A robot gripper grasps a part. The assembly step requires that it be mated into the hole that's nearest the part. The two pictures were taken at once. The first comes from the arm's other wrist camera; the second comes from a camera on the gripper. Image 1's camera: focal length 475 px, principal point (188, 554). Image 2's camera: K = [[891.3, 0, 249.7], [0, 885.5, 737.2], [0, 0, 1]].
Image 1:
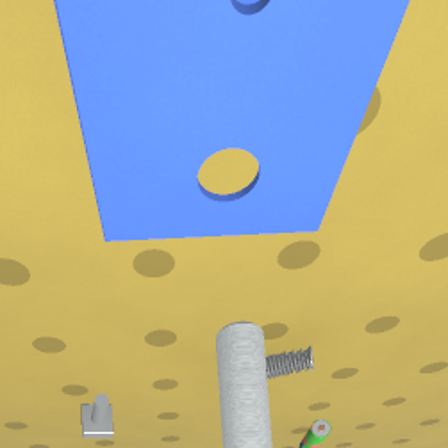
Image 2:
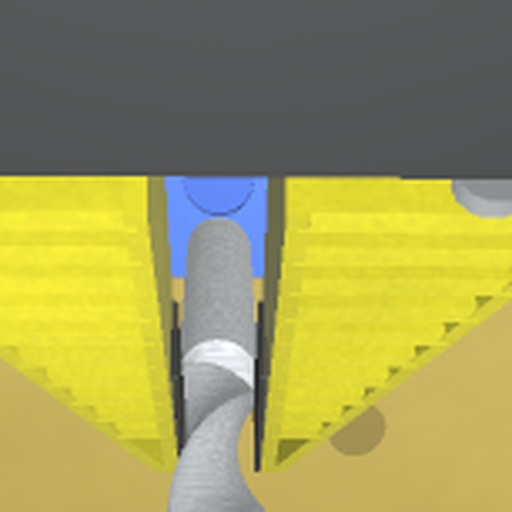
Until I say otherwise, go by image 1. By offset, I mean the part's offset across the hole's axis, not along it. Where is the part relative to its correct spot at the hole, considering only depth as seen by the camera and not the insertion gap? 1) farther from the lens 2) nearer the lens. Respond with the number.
1
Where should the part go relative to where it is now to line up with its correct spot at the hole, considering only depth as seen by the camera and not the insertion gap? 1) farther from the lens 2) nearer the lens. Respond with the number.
2
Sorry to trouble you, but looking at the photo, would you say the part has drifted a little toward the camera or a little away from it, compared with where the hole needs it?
away
